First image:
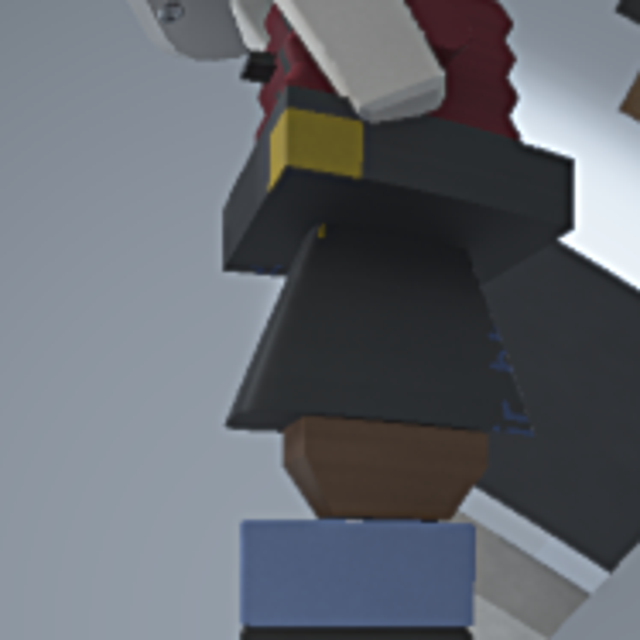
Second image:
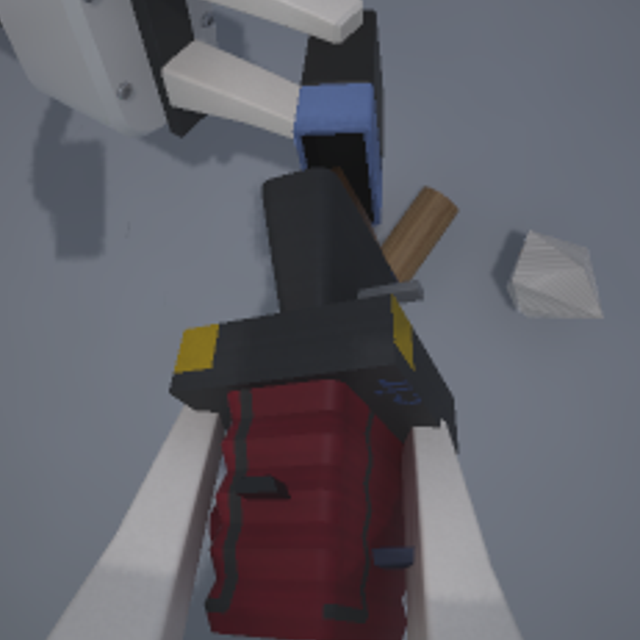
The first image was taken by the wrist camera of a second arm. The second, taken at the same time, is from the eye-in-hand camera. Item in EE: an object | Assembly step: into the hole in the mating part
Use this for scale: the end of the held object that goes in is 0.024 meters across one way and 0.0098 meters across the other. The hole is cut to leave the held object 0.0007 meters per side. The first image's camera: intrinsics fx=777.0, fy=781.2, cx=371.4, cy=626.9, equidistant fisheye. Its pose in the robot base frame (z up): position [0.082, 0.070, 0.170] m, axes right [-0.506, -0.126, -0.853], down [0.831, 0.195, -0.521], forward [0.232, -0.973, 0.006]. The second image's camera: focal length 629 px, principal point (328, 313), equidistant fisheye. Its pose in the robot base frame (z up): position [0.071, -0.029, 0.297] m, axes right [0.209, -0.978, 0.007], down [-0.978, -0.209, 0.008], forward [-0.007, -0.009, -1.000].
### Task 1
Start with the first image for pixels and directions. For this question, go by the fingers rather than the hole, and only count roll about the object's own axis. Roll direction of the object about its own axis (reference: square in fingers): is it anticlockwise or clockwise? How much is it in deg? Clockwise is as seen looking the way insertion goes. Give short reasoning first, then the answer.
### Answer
Across its tip, its midline runs from (325, 517) to (439, 521)
Square in the fingers, that would run from (322, 519) to (445, 520)
So it's rolled about 25° anticlockwise
Answer: Anticlockwise, 25°

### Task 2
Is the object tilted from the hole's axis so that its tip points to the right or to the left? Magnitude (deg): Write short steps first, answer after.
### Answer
Tip at (383, 519)
50 mm back along its center line: (387, 161)
If it were straight, that would be at (389, 156)
The difference has a component of 1.3 px to the left
At about 7.36 px/mm, that's 1.3 / 7.36 = 0.2 mm
Its back end leans asin(0.2 / 50) = 0° that way
Answer: 0°

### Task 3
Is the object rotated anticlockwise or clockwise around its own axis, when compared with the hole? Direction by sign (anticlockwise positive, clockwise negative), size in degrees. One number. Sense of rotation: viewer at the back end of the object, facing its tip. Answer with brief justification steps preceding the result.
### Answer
Across its tip, its midline runs from (325, 517) to (439, 521)
Matched to the hole, that would run from (321, 518) to (444, 521)
So it's rolled about 15° anticlockwise
Answer: +15

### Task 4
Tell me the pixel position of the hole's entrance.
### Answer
(354, 522)

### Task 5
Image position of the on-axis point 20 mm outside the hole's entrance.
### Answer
(357, 366)

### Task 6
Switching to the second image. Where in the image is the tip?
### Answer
(339, 196)

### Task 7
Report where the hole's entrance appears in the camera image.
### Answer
(340, 181)

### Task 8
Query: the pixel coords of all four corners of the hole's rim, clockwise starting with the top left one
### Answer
(300, 135), (364, 132), (374, 222), (320, 223)

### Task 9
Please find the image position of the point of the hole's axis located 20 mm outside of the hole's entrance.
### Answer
(332, 268)

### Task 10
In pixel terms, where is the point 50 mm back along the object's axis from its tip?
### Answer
(326, 445)

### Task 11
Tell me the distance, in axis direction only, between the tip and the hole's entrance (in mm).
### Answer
0.5 mm

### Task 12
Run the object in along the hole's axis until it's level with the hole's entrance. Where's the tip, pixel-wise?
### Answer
(339, 194)

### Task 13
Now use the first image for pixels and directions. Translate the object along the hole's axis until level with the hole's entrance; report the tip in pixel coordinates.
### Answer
(383, 523)
